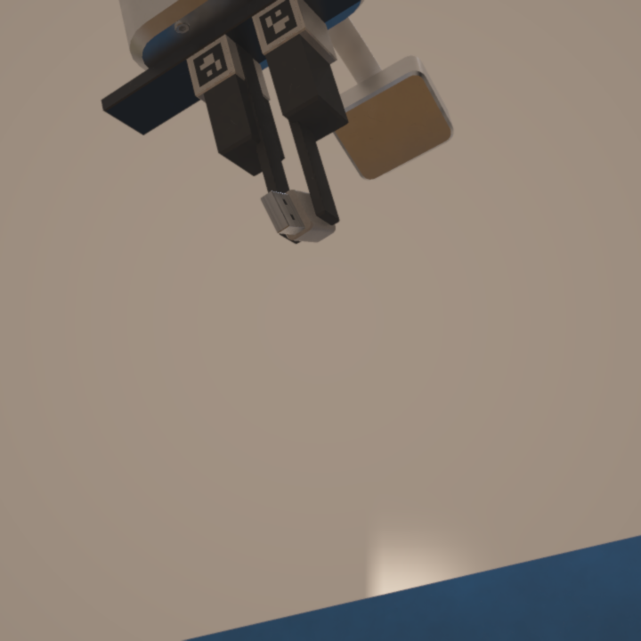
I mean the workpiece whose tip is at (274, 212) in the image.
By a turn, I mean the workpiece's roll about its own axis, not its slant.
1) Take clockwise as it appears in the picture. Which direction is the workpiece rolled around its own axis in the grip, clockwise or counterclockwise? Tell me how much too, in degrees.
5 degrees counterclockwise
